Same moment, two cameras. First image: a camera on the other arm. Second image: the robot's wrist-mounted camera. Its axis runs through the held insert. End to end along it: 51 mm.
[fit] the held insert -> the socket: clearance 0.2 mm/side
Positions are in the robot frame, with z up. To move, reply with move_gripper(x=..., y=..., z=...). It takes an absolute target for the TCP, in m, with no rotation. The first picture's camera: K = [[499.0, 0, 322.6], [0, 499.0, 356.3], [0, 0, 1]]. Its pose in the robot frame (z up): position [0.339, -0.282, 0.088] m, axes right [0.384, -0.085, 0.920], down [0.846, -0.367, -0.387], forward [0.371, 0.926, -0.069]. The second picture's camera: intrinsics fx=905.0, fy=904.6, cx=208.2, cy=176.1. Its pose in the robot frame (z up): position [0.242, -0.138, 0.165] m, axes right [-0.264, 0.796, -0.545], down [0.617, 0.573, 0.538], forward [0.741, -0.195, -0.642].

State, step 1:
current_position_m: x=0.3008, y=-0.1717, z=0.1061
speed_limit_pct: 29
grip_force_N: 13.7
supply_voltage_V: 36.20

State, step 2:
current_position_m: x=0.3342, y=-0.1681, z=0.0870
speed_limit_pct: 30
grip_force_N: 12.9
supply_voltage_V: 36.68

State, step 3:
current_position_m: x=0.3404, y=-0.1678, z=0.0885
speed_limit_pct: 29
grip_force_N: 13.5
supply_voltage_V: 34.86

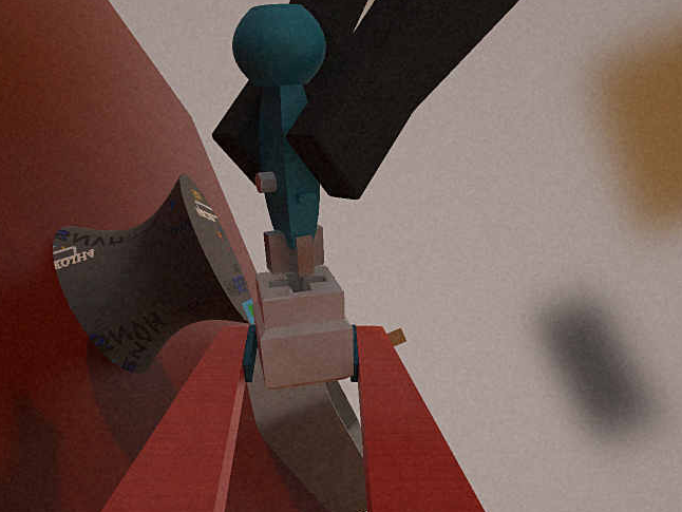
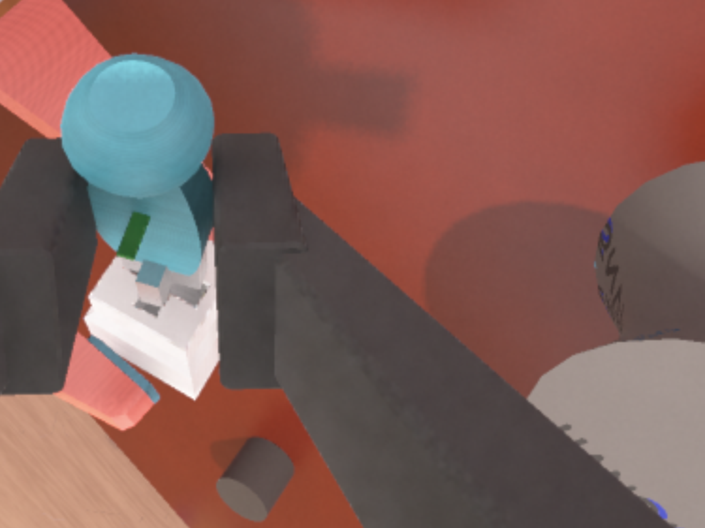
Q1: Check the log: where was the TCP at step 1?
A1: x=0.3008, y=-0.1717, z=0.1061
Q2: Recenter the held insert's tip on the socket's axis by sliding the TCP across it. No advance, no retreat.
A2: move_gripper(x=0.3404, y=-0.1679, z=0.0885)
